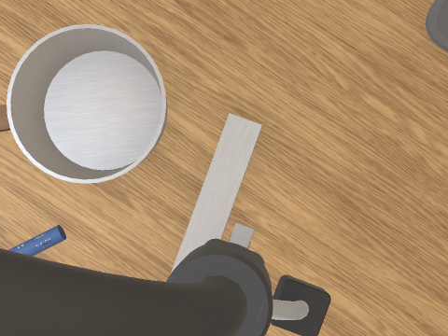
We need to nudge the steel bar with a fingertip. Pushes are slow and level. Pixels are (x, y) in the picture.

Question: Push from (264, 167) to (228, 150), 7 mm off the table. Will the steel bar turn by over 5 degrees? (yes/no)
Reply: yes
